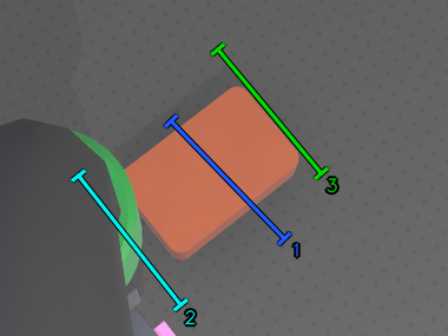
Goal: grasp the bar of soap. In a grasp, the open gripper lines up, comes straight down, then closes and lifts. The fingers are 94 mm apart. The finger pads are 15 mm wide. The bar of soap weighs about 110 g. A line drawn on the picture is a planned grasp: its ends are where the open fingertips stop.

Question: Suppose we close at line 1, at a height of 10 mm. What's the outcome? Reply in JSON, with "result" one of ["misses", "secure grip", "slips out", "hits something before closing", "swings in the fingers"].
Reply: {"result": "secure grip"}
